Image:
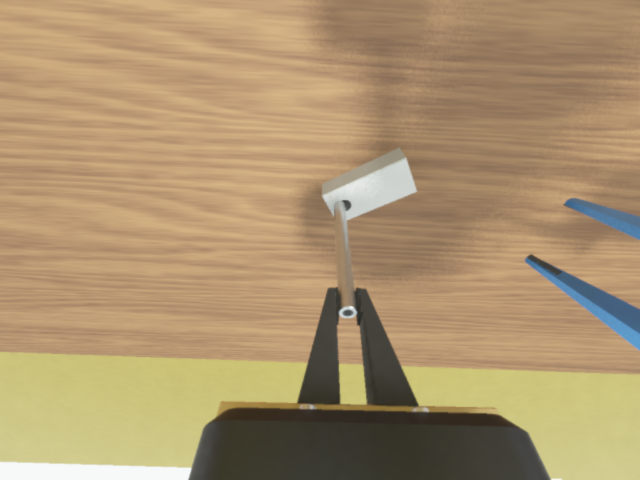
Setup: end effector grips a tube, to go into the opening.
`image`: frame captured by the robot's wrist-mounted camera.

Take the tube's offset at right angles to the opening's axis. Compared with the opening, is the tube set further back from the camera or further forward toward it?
Further forward
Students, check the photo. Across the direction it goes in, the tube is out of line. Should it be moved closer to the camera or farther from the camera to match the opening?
Farther
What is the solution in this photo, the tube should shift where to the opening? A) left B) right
B
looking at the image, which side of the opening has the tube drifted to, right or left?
left
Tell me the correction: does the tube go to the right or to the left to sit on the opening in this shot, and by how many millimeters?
To the right, 4.5 millimeters
